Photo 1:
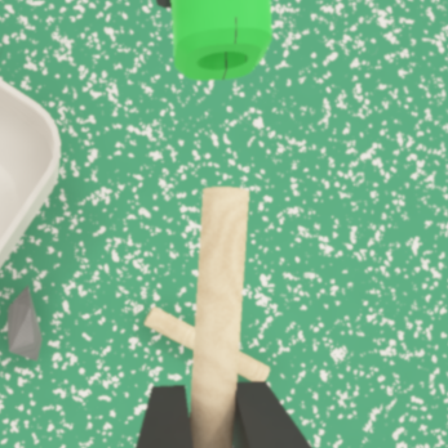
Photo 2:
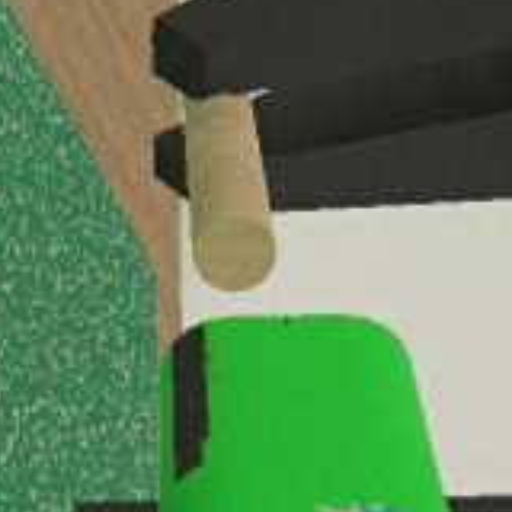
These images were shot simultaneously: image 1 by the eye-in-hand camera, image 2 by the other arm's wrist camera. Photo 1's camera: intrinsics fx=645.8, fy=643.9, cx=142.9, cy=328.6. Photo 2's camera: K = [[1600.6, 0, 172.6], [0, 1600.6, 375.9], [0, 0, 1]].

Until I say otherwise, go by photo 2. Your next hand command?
Swing the held cylinder's tail end 6 degrees to the near side, pivoting on its leading end. Shift the held cylinder 4.9 mm right and 0.7 mm to the far side. Then guide it straight in.
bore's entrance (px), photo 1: (222,61)
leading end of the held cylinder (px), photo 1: (225,190)
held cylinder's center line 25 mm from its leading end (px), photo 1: (218,308)
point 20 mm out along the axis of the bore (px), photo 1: (226,161)
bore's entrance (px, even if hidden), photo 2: (295,381)
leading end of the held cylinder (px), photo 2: (234,253)
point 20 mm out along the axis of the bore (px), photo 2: (281,278)
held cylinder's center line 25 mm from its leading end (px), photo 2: (225,173)
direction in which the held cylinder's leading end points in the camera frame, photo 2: [0.01, 0.47, -0.88]
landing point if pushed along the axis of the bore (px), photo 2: (245,380)
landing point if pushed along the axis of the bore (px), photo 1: (220,69)

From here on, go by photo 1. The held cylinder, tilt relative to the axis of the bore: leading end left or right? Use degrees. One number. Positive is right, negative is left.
6

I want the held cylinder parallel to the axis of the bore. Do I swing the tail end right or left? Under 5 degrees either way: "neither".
right
